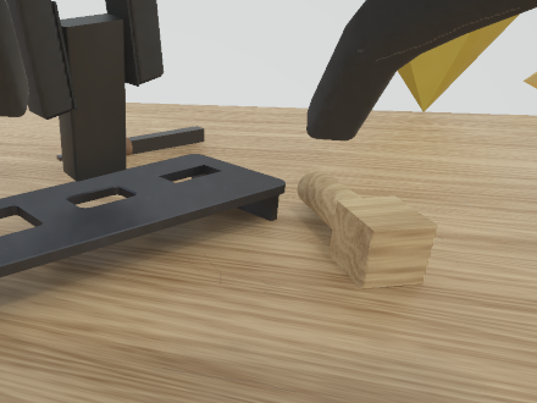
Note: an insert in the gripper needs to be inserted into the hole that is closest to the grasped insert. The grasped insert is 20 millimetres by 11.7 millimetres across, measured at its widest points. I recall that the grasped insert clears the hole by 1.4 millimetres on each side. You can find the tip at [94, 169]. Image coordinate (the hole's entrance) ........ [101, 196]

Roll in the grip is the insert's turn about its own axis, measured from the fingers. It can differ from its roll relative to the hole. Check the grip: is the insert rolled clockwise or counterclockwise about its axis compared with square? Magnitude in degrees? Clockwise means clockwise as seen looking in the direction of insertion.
4 deg clockwise

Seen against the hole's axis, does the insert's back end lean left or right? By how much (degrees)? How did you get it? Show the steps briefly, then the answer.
Tip at [94, 169]
30 mm back along its center line: [90, 78]
If it were straight, that would be at [88, 76]
The difference has a component of 1.9 px right
At about 3.11 px/mm, that's 1.9 / 3.11 = 0.6 mm
Its back end leans asin(0.6 / 30) = 1° that way, so its tip points left
Answer: 1 deg right

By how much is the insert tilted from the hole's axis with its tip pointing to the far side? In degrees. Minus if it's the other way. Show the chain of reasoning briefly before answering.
If it were straight, the insert would be seen about 74° from end-on
It's seen about 68° from end-on
Its back end leans 74 - 68 = 6° to the near side, so its tip points to the far side
Answer: 6

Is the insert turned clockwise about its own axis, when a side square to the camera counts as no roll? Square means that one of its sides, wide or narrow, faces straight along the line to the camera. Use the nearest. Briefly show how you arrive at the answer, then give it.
Across its tip, its midline runs from [69, 176] to [119, 163]
Square to the camera, that would run from [66, 171] to [123, 168]
So it's rolled about 26° counterclockwise
Answer: no

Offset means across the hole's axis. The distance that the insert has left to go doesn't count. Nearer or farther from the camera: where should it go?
farther

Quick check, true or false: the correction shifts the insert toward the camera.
False

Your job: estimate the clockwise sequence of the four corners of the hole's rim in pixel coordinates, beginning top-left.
[64, 197], [117, 184], [138, 194], [83, 208]

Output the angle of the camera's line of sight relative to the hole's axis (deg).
72

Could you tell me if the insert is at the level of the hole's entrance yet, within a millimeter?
no

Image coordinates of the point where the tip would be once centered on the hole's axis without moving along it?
[99, 167]

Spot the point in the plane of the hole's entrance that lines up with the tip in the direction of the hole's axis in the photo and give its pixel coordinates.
[97, 198]

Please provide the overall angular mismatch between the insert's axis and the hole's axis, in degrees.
6
